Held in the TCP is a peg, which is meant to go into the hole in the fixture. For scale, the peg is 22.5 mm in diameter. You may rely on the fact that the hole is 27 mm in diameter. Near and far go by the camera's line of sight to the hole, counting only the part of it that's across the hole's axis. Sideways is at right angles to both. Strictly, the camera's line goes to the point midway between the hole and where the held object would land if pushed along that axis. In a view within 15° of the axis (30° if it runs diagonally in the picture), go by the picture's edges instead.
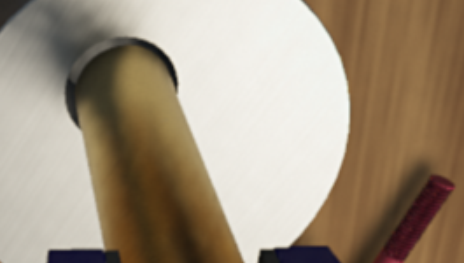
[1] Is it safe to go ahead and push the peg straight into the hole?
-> Yes. It's lined up and straight, so guide it straight in.
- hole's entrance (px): [121, 92]
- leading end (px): [122, 91]
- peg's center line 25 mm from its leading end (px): [137, 140]
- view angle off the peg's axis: 25 degrees
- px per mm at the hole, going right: 4.3
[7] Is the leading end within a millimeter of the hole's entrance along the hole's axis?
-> yes
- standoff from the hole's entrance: 0.2 mm
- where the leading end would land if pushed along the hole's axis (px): [122, 91]
